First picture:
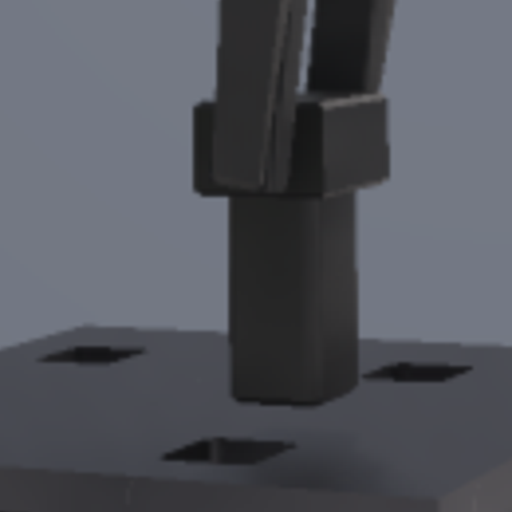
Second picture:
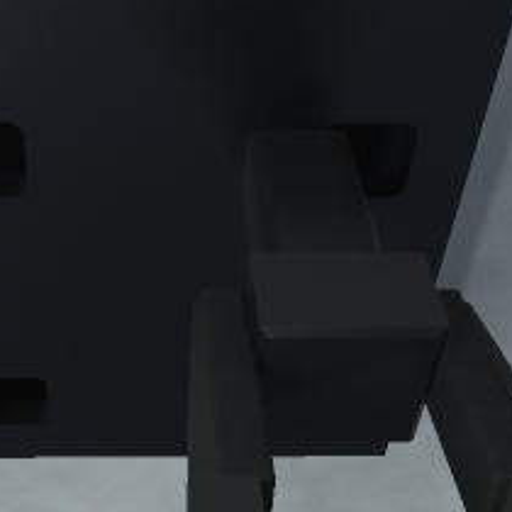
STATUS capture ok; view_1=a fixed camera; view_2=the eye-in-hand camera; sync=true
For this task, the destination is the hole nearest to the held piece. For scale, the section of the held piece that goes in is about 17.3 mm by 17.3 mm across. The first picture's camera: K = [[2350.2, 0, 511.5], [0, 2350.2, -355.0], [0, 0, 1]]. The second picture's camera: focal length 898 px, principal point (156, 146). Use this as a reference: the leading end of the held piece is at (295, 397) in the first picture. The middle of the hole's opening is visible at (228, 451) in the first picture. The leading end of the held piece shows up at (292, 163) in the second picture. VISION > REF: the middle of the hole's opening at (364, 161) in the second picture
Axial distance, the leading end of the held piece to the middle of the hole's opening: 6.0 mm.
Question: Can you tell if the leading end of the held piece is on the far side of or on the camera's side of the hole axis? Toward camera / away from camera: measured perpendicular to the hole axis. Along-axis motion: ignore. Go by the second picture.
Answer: camera's side

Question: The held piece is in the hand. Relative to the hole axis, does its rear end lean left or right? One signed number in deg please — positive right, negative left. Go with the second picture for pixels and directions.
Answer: 0

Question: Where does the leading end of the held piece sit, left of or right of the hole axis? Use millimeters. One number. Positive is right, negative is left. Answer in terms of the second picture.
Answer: -13

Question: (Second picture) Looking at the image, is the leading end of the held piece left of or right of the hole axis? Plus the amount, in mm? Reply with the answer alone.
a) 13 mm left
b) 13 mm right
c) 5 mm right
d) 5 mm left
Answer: a

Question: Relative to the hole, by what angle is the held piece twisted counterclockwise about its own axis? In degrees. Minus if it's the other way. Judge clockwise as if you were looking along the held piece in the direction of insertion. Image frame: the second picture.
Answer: 0
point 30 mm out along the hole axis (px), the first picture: (227, 259)
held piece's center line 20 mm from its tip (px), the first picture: (293, 273)
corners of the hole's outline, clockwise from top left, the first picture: (152, 459), (208, 436), (303, 443), (250, 466)
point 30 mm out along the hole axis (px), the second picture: (402, 279)
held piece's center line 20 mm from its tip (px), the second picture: (309, 242)
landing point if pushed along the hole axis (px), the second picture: (288, 143)
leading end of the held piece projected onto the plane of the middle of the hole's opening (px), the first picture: (295, 434)
